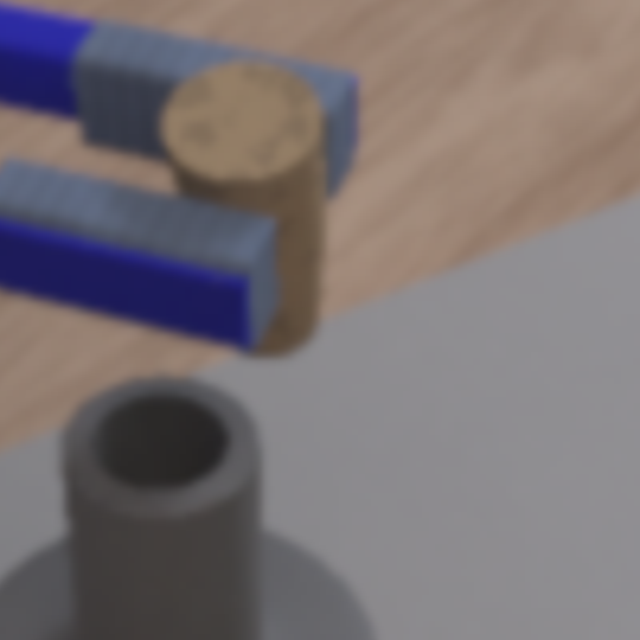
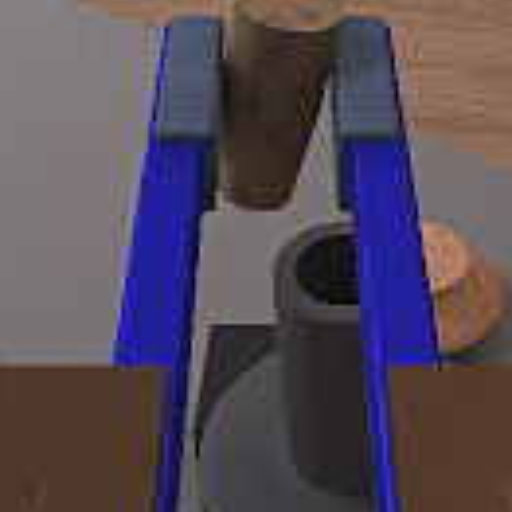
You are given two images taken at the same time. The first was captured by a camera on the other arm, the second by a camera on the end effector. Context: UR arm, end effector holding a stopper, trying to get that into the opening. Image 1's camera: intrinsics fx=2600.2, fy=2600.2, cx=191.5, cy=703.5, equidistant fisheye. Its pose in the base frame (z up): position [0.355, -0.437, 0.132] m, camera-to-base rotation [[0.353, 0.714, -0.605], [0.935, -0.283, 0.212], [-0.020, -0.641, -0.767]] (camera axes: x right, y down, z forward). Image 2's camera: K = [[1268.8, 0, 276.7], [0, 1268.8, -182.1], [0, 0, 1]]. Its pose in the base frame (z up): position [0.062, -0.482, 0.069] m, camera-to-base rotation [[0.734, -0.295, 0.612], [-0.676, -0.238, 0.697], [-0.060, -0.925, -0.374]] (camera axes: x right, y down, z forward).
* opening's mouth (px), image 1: (160, 441)
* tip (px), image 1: (267, 317)
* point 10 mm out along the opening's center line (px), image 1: (157, 373)
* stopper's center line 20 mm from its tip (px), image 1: (252, 200)
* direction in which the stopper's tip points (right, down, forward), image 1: [0.10, 0.47, 0.88]
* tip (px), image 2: (255, 186)
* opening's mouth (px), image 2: (344, 268)
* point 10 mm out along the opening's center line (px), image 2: (342, 214)
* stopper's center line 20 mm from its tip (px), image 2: (275, 75)
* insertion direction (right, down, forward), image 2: [0.06, 0.93, 0.37]
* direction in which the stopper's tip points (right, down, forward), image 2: [-0.16, 0.92, 0.37]
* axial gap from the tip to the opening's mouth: 10 mm
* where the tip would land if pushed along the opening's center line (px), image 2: (259, 238)
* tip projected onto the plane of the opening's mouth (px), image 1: (267, 382)
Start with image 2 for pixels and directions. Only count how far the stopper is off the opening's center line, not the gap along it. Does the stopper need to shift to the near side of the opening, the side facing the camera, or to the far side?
near
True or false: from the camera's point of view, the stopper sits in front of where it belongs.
False
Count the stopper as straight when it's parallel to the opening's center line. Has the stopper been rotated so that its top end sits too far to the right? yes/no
yes
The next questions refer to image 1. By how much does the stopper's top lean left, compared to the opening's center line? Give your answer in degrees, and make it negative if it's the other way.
+5
